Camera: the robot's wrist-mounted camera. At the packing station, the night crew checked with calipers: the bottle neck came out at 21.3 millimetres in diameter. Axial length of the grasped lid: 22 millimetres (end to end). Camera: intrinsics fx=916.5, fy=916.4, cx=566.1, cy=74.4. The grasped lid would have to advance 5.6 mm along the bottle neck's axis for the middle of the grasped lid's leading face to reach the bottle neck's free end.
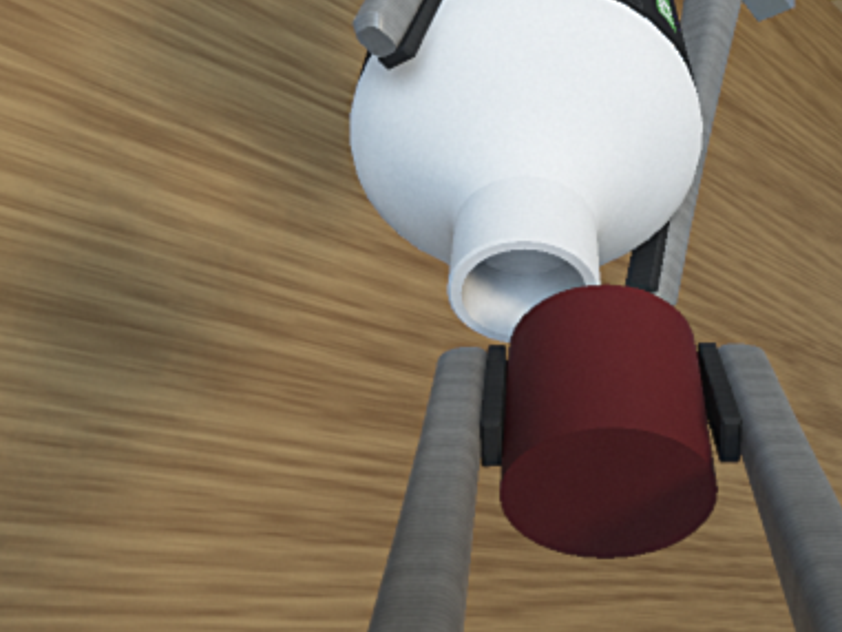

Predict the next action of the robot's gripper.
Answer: Move the grasped lid 0.010 m to the left and 0.005 m nearer to the camera. Then push it straight on.
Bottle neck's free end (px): (524, 294)
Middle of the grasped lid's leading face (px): (601, 350)
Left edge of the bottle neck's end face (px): (450, 296)
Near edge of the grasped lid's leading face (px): (602, 282)
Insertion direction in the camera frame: [-0.02, -0.56, 0.83]
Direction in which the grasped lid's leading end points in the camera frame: [0.00, -0.53, 0.85]
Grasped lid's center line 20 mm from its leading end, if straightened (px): (611, 485)
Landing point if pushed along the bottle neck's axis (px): (599, 318)
